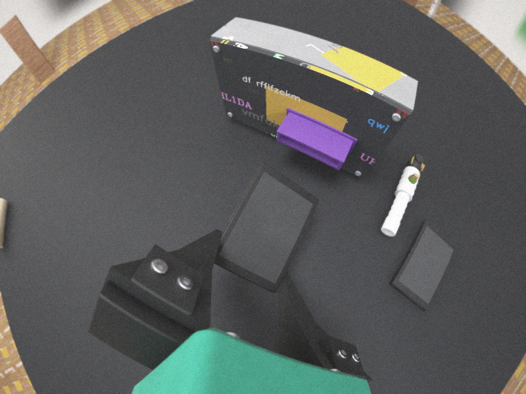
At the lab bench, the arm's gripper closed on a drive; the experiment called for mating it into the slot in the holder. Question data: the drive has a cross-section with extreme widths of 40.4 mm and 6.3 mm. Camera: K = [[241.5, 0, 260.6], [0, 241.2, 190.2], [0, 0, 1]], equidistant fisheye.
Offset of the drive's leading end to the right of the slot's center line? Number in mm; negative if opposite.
0

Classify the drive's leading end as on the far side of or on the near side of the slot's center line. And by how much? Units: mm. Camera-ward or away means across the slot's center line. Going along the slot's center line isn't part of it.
0 mm

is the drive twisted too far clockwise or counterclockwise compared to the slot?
clockwise

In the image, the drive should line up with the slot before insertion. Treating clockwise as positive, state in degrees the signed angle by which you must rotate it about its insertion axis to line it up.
-24°

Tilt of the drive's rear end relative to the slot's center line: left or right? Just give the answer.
right

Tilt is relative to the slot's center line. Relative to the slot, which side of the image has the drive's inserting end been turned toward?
Left
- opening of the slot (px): (308, 150)
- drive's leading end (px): (290, 182)
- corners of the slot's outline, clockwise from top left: (279, 133), (340, 162), (337, 168), (278, 140)
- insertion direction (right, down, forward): [0.50, -0.81, 0.31]
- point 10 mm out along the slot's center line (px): (301, 163)
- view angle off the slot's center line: 58°
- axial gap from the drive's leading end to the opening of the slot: 25 mm
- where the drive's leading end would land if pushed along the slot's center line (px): (308, 150)
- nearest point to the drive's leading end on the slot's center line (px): (290, 182)
